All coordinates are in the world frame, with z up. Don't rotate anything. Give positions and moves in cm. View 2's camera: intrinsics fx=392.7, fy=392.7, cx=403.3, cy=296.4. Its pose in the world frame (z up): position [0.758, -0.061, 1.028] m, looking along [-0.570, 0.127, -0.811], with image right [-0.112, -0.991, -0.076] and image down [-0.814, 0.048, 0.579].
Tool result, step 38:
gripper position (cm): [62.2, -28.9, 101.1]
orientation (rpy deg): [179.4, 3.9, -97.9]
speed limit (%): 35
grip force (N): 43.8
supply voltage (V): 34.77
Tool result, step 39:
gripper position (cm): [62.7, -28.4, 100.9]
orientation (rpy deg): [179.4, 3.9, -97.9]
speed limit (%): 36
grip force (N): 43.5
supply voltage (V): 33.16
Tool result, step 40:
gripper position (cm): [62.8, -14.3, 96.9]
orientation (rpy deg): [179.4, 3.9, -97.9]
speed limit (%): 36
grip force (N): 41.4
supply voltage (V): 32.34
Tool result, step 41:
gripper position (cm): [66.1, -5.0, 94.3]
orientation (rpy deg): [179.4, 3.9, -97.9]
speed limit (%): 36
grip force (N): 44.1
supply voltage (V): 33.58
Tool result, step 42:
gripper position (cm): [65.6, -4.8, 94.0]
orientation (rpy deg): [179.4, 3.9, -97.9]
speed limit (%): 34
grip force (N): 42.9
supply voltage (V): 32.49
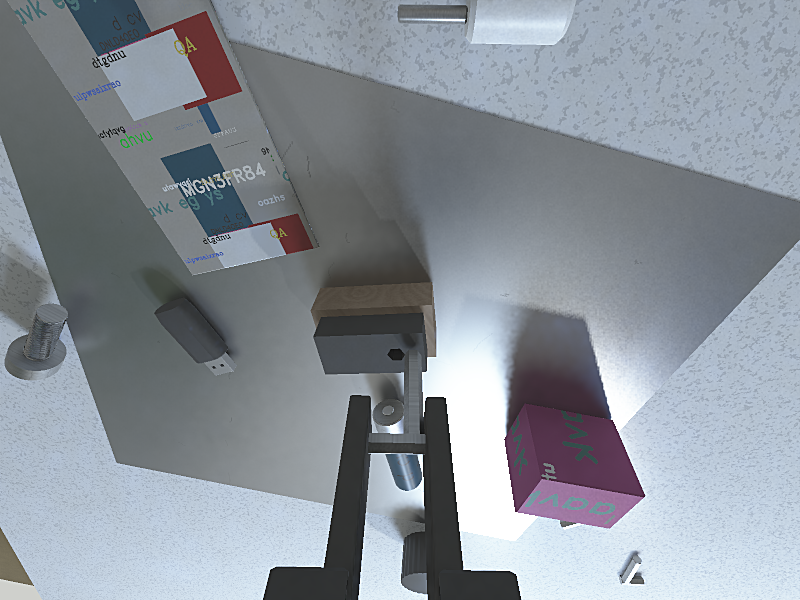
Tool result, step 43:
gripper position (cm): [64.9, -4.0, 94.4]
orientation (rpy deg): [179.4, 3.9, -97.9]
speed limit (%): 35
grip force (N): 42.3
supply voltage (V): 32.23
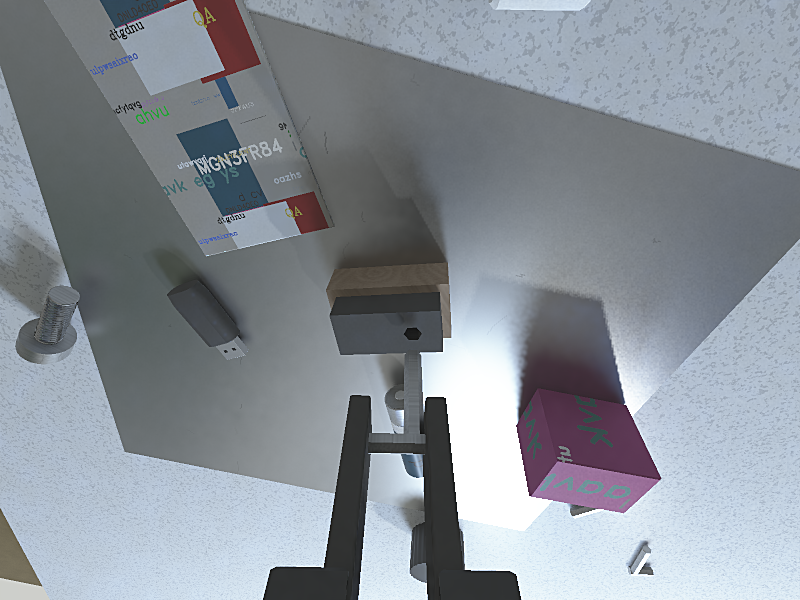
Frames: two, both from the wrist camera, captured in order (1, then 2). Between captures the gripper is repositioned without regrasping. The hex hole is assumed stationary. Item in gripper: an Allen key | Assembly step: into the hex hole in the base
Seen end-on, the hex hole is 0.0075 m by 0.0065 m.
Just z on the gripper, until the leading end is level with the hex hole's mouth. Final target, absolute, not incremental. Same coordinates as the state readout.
[64.9, -4.0, 93.7]

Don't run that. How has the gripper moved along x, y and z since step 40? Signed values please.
[2.1, 10.3, -2.5]

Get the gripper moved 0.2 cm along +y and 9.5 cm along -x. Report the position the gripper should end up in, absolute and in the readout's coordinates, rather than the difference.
[55.4, -3.8, 94.4]
